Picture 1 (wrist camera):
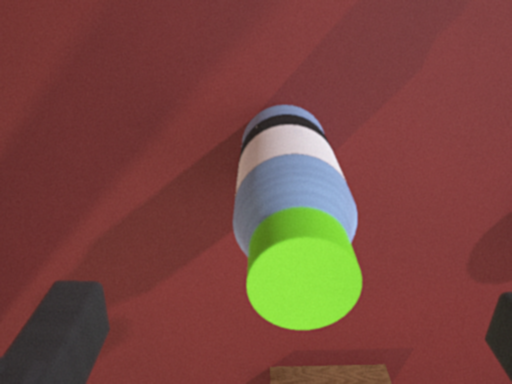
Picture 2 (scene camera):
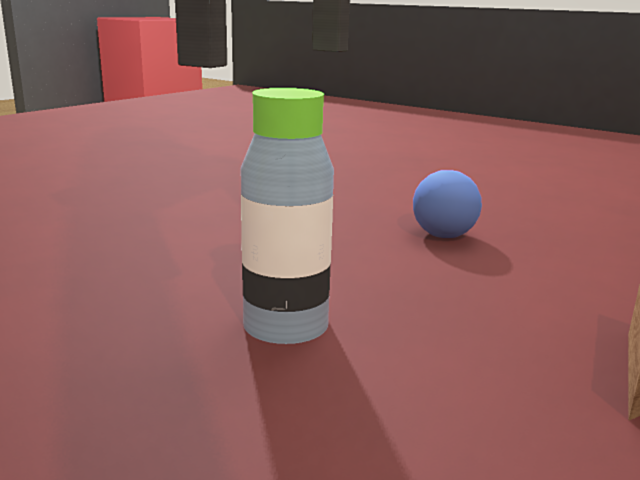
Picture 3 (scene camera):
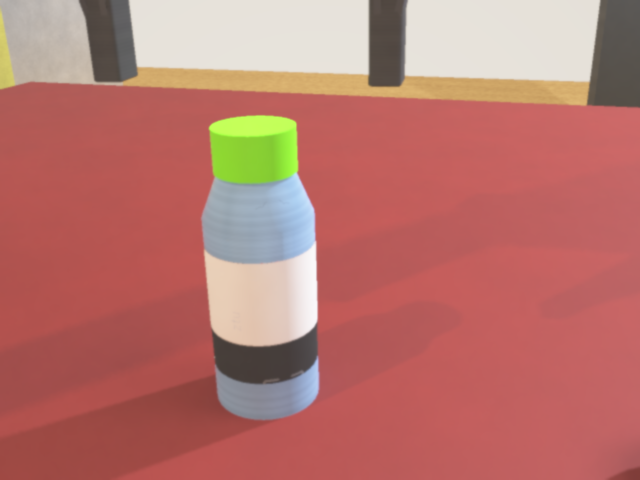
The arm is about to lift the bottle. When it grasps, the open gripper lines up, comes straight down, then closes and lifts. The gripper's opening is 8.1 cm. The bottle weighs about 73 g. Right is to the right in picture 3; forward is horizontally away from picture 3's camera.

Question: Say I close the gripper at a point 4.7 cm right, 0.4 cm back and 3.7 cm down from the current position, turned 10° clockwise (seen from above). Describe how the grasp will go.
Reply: A finger hits the bottle on the way in.
